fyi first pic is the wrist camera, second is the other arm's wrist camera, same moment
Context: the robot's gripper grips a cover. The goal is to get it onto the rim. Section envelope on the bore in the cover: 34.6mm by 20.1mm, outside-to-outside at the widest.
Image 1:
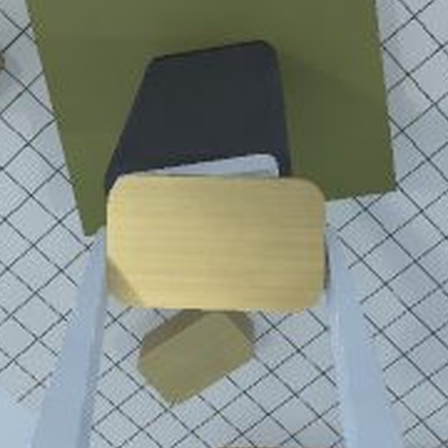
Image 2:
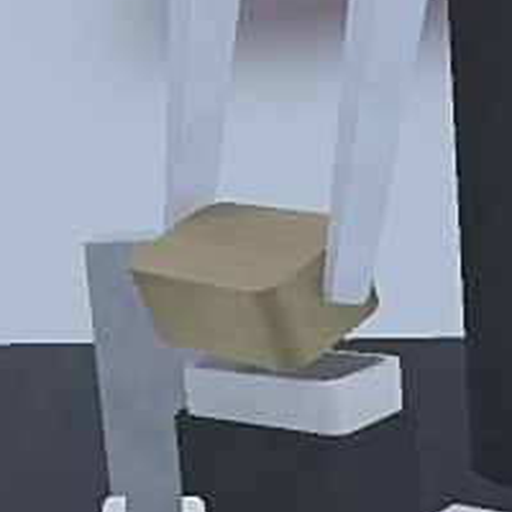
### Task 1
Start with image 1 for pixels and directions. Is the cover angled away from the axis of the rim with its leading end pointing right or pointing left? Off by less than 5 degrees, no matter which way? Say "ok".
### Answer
ok

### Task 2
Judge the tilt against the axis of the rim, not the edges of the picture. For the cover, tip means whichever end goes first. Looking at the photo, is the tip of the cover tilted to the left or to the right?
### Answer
To the right.

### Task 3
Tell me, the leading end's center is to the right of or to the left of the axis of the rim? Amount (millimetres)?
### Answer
Right, 4.2 mm

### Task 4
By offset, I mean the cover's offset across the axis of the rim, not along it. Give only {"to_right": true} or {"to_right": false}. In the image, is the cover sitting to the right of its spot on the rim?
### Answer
{"to_right": true}

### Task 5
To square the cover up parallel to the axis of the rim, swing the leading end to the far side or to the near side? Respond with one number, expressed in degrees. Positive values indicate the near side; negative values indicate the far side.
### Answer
21

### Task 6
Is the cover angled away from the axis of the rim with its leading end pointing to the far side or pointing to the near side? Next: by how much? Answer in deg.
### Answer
Far side, 21 degrees

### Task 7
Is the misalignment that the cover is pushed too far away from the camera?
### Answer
No

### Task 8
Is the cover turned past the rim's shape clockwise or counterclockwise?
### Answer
clockwise

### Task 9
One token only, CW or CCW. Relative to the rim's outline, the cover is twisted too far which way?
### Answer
CW

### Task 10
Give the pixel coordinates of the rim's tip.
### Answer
(199,223)

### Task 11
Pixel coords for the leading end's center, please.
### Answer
(220,235)

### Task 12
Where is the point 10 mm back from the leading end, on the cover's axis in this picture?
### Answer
(216,240)

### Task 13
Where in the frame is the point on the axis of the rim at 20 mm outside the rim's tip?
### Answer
(193,273)

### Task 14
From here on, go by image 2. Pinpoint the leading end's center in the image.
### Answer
(265,320)

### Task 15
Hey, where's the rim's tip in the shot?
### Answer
(289,361)

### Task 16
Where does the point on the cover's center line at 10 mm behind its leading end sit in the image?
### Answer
(245,268)

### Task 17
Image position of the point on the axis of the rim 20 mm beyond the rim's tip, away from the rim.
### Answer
(279,239)

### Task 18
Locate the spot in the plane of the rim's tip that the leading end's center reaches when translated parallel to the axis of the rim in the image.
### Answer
(268,359)

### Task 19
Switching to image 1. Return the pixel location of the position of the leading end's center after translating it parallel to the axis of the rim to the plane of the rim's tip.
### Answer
(221,220)

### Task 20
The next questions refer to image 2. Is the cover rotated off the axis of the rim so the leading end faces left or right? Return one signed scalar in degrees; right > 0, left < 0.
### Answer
14
